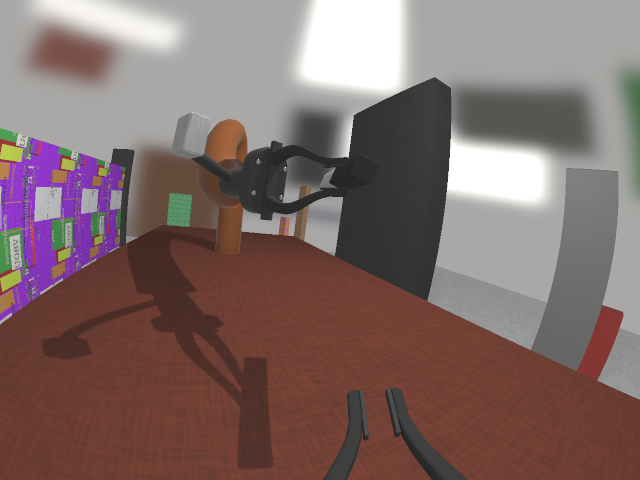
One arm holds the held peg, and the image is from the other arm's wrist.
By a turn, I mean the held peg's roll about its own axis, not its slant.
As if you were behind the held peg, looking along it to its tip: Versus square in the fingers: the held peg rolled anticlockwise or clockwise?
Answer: Anticlockwise
